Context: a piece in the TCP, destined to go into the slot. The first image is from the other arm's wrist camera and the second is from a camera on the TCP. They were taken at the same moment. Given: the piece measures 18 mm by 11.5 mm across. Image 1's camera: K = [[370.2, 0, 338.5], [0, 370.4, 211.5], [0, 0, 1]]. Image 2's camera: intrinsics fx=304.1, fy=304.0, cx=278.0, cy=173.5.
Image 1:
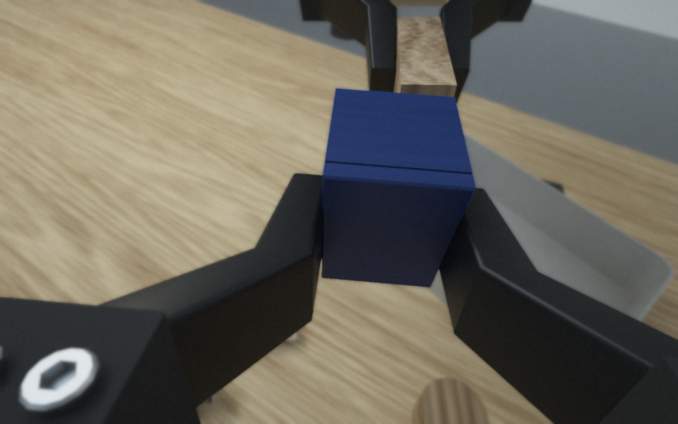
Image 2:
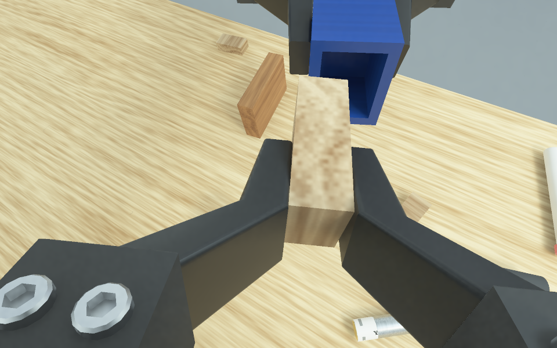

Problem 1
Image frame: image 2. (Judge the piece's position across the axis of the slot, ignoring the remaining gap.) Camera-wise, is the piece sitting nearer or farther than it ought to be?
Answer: nearer
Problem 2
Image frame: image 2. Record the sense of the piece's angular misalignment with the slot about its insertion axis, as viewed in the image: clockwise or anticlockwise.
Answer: clockwise
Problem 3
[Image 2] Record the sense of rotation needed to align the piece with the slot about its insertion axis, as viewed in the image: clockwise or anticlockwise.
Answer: anticlockwise
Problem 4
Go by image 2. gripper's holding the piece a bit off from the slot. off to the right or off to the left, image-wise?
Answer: to the left
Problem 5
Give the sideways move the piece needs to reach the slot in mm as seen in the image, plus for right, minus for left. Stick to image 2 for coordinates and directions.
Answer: +8.0 mm
